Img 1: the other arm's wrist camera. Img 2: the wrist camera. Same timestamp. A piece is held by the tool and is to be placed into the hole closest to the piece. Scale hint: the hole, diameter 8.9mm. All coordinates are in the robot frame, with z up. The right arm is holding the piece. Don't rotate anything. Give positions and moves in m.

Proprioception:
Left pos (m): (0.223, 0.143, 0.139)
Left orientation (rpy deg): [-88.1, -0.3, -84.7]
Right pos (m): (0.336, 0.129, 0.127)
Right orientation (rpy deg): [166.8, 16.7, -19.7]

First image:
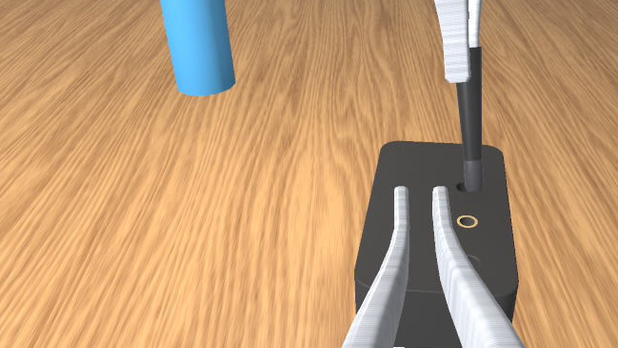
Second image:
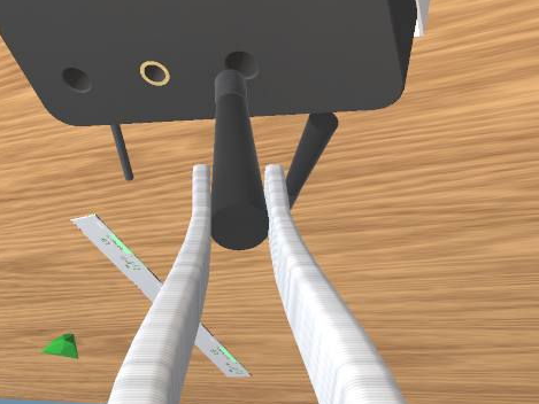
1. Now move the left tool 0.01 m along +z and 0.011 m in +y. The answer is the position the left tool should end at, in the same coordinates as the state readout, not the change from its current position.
(0.223, 0.154, 0.149)
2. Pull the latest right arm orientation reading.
[166.8, 16.7, -19.7]
